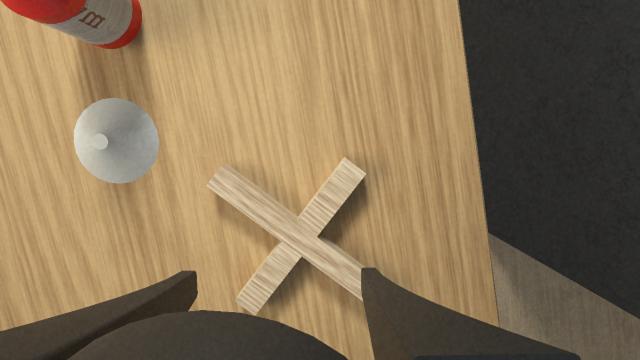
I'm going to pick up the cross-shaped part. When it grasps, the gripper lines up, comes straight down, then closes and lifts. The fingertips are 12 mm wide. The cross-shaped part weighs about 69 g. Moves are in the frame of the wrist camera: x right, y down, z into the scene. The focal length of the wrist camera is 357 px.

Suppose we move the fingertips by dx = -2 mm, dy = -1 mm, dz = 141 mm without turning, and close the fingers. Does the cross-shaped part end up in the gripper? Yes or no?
Yes

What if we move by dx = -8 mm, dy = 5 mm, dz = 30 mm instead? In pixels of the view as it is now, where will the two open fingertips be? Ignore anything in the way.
[202, 275] and [339, 273]

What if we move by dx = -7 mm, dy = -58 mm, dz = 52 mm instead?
[216, 156] and [338, 154]

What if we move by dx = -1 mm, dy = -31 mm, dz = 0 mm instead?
[195, 211] and [359, 208]

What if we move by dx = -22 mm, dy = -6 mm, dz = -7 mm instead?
[137, 272] and [308, 269]

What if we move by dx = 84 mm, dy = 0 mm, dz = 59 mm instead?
[372, 254] and [490, 252]

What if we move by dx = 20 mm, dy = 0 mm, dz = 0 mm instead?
[242, 282] and [406, 280]

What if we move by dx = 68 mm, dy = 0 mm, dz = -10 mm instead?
[357, 290] and [533, 287]
